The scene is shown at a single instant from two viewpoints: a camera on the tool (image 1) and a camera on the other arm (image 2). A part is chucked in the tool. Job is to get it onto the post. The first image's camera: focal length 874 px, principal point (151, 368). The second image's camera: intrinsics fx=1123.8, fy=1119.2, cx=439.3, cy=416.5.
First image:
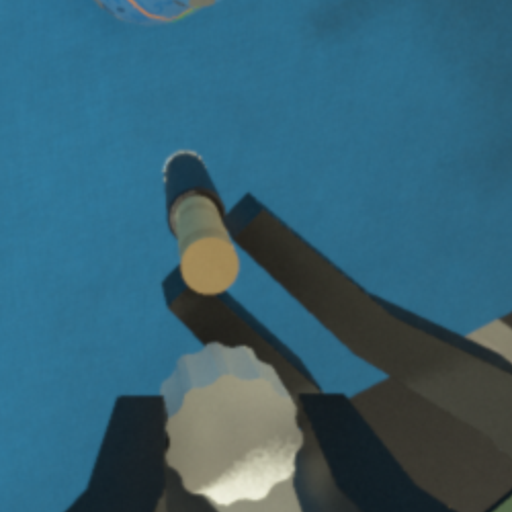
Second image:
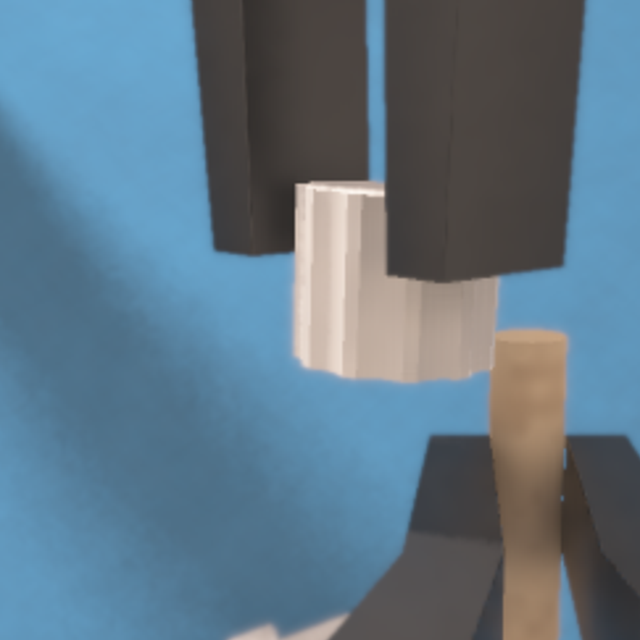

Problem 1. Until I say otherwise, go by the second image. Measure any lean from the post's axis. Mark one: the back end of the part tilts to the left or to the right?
right

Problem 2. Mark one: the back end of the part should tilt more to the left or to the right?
left

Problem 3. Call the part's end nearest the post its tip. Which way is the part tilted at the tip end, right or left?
Left

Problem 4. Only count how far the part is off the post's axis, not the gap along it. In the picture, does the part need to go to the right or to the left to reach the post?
It needs to go to the right.

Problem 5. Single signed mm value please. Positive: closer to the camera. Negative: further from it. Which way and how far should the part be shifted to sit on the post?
-15.3

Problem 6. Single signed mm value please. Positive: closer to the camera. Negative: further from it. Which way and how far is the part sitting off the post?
15.3
